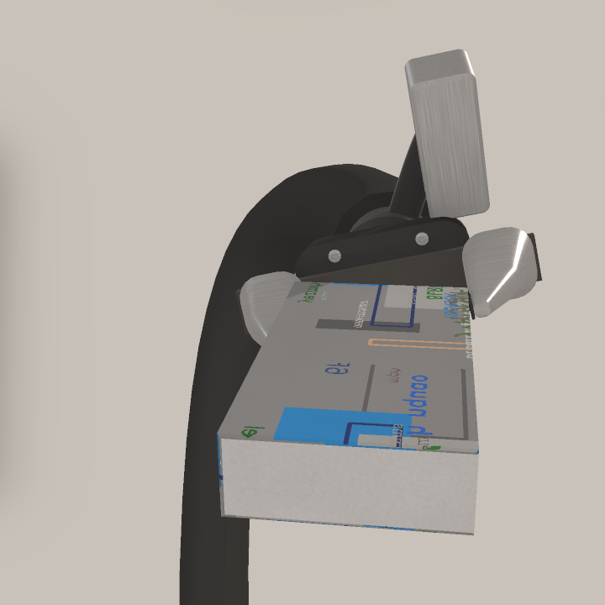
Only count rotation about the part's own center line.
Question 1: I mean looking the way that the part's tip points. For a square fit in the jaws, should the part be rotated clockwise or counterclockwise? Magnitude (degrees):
Clockwise, 13°
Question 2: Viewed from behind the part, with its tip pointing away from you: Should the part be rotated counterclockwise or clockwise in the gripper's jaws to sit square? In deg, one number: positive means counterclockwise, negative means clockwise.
-13
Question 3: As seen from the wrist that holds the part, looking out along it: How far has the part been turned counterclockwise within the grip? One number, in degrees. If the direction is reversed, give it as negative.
13
